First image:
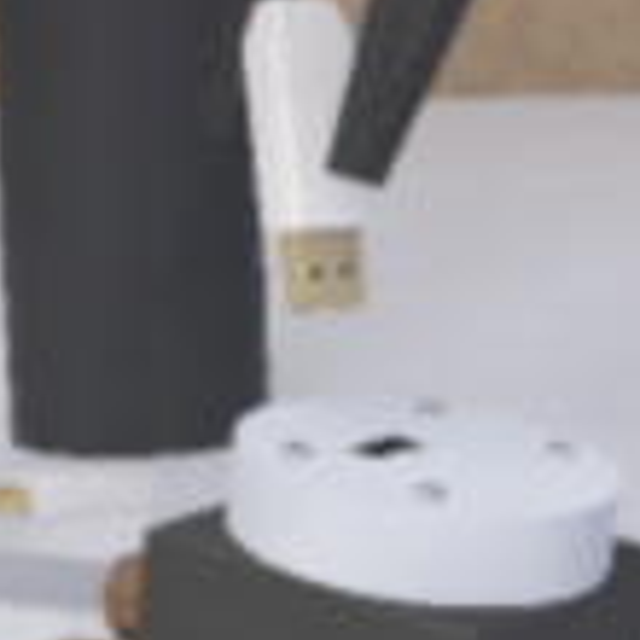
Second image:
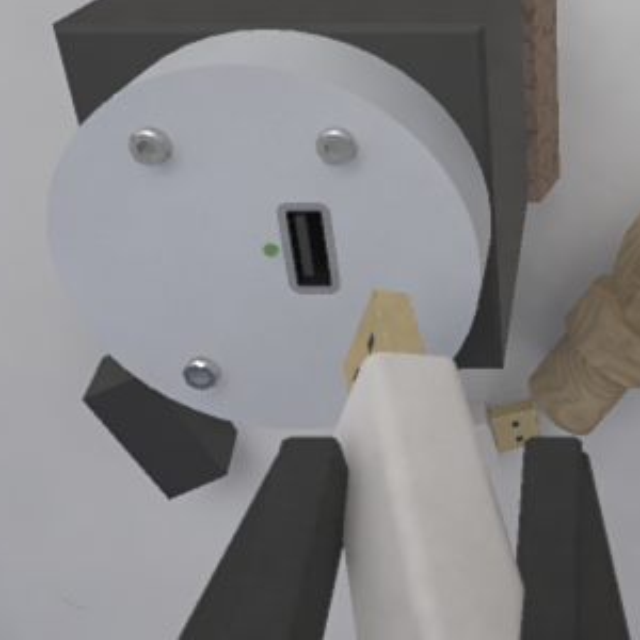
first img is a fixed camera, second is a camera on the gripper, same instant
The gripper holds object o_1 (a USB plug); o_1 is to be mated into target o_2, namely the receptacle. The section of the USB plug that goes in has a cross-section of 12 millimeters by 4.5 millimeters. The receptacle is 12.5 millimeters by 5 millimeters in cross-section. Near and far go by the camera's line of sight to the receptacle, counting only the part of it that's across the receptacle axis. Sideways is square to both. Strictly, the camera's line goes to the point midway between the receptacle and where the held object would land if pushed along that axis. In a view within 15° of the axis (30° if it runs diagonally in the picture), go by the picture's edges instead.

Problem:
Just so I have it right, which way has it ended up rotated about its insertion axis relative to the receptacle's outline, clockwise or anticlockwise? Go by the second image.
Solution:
Clockwise

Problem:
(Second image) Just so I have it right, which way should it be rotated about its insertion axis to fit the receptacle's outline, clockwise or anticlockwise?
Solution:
Anticlockwise

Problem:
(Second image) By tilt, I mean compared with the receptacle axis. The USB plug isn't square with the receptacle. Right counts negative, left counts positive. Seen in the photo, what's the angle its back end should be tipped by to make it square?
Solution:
21°

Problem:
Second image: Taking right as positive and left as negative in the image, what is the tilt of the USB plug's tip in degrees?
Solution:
-21°

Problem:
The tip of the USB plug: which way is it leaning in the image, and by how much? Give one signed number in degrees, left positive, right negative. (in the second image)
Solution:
21°

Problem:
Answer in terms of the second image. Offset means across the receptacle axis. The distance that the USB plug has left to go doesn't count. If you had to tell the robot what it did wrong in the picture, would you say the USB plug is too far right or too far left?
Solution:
I'd say it's too far right.

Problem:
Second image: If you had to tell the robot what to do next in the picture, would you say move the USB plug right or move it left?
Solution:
I'd say move it left.

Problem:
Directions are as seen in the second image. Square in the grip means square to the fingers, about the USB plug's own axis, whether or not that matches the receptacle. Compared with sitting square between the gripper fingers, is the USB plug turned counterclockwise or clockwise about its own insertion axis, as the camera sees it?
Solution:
Clockwise

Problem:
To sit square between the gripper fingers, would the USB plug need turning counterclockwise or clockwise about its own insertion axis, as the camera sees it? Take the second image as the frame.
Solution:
Counterclockwise

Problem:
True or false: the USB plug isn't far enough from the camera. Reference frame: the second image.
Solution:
True

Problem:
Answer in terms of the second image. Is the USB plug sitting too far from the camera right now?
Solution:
No

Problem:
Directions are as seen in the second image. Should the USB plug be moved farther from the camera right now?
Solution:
Yes
